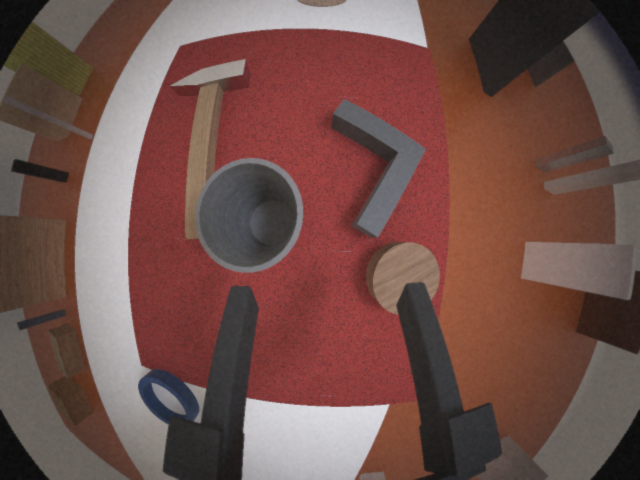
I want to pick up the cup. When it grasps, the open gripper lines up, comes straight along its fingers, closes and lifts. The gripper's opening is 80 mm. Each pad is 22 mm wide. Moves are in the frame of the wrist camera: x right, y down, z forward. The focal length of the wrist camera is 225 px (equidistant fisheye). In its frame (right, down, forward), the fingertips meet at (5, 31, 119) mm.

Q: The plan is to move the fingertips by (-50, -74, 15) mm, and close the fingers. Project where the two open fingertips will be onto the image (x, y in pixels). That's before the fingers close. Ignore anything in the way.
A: (195, 177) and (312, 169)

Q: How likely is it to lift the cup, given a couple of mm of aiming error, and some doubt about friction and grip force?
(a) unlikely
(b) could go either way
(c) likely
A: b
